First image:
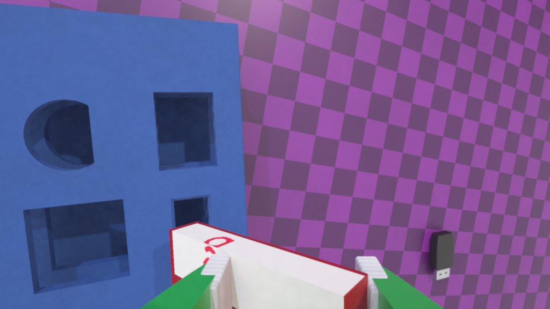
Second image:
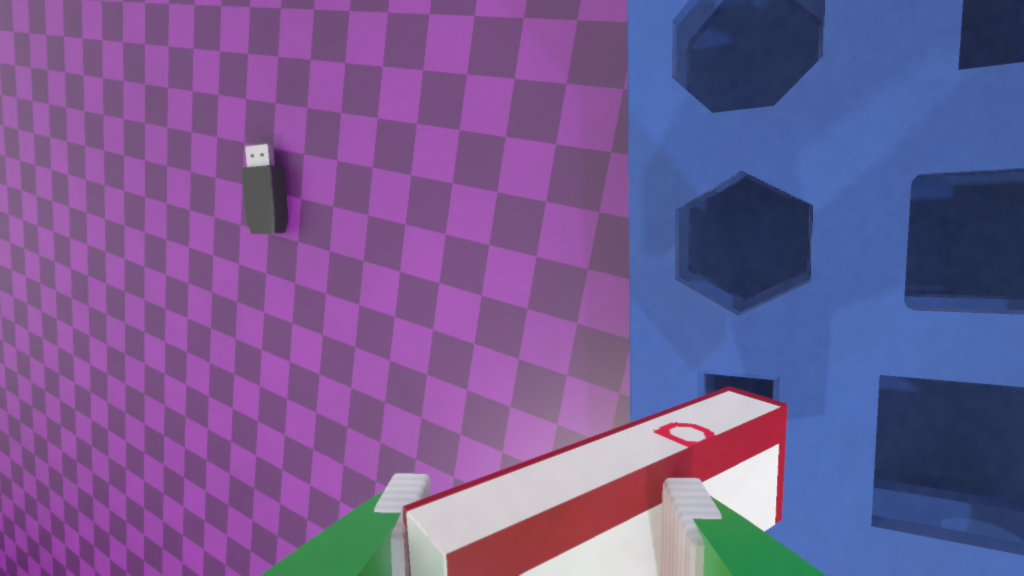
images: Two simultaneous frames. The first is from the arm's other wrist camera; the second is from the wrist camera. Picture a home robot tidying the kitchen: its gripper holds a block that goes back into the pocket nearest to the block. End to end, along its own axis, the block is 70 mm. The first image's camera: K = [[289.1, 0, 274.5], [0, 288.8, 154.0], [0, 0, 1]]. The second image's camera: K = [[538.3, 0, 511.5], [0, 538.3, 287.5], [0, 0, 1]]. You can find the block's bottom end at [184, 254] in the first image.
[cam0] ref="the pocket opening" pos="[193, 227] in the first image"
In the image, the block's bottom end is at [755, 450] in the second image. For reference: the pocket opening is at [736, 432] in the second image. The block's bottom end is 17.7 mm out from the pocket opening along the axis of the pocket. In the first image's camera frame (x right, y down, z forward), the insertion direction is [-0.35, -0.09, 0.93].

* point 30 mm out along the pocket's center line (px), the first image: [200, 255]
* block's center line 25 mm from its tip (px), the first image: [227, 274]
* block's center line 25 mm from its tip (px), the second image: [670, 493]
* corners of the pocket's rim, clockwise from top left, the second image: [703, 374], [773, 381], [770, 492], [702, 479]
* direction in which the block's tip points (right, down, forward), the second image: [0.83, -0.12, 0.55]
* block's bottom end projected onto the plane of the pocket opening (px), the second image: [759, 419]
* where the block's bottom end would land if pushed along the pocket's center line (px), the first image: [182, 238]
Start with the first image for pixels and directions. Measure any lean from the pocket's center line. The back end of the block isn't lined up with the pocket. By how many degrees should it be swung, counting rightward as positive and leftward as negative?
-29°
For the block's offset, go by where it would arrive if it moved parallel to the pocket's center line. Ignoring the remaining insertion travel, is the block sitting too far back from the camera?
Yes.
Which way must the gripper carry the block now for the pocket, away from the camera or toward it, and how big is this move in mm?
Toward the camera, 3.3 mm.
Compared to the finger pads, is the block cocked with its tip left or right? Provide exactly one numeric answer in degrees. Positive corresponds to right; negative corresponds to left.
-52
